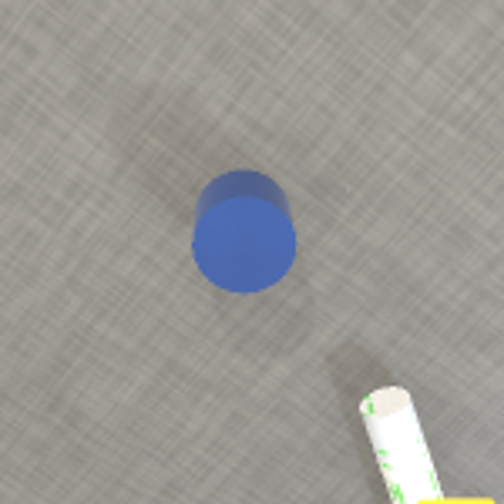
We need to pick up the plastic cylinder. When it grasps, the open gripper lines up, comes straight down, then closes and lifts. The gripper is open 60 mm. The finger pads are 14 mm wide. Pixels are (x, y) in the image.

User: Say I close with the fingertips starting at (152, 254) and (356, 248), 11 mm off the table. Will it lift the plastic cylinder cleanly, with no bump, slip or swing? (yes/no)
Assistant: yes
